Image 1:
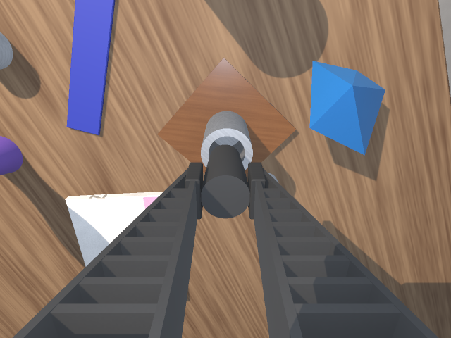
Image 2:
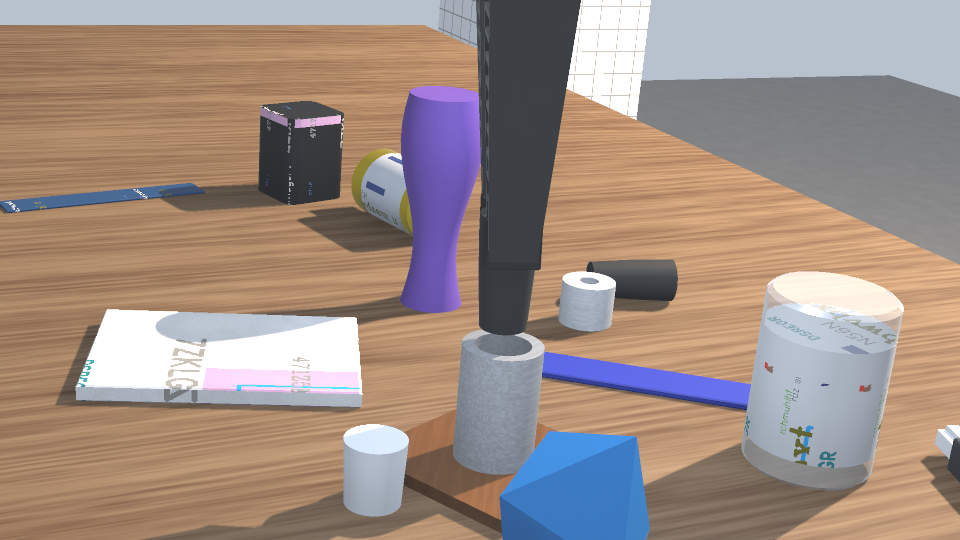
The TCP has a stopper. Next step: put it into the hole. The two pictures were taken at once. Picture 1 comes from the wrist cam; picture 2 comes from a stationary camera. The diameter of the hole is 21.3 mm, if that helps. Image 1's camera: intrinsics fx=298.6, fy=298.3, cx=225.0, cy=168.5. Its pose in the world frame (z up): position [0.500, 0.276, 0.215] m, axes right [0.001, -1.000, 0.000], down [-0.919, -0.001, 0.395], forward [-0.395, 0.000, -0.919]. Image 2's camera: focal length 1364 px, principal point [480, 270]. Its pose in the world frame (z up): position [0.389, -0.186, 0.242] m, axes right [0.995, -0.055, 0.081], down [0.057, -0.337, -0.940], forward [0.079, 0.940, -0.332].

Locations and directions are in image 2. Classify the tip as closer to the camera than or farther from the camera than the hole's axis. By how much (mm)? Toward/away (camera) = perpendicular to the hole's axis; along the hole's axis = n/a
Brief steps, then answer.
Image 2: tip at [502, 326], hole at [503, 344]
Image 1: tip at [224, 159], hole at [226, 153]
Let g be the gap along the axis, d the offset away from image 2's camera, and s the offset to the right in image 2
s ≈ -0.8 mm
In image 2 it looks 6.7 mm out along the axis: 0.92 g + 0.38 d = 6.7
In image 1 it looks -1.1 mm across the axis (right is positive): -0.99 d + 0.12 s = -1.1
Solving: g = 6.9 mm, d = 1.0 mm
=> 1.0 mm farther
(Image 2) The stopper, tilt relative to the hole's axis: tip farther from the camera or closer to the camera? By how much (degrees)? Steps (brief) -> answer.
Tip at [502, 326]
20 mm back along its center line: [506, 274]
If it were straight, that would be at [507, 274]
The difference has a component of 0.2 px closer to the camera
At about 0.92 px/mm, that's 0.2 / 0.92 = 0.2 mm
Its rear end leans asin(0.2 / 20) = 1° that way, so its tip points farther from the camera
=> 1 degree farther
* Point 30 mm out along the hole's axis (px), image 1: [227, 174]
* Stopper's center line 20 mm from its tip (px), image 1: [225, 174]
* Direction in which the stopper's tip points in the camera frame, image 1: [-0.01, -0.42, 0.91]
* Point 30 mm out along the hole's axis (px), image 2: [510, 267]
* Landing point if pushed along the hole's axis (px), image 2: [501, 343]
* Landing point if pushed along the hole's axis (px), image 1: [225, 154]
